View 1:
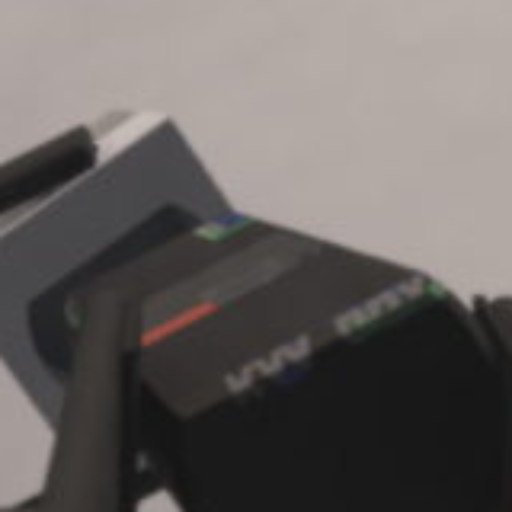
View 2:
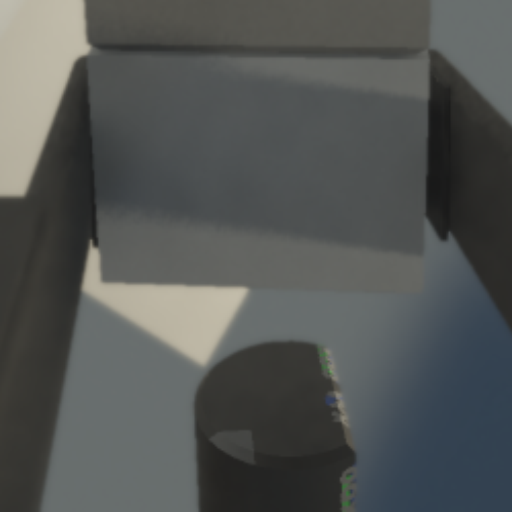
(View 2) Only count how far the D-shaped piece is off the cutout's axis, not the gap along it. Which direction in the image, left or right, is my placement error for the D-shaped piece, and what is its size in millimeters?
Right, 2.4 mm
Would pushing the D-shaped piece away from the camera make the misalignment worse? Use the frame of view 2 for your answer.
Yes
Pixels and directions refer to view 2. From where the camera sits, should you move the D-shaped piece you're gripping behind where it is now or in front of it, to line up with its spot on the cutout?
In front
